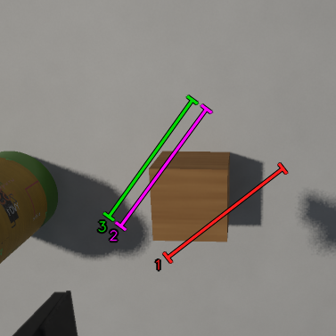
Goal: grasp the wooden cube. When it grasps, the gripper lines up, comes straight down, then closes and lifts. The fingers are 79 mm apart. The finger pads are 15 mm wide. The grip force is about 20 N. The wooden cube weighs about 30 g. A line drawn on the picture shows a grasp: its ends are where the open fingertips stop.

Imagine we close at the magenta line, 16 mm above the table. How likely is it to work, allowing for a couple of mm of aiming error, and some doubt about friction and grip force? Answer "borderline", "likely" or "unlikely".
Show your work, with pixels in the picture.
Open fingertips: [120, 226] and [206, 108]
Way in: clear.
The fingers overlap it by 21 mm from their tips.
They meet a corner or a slope.
That's too steep for friction to hold.
Answer: unlikely
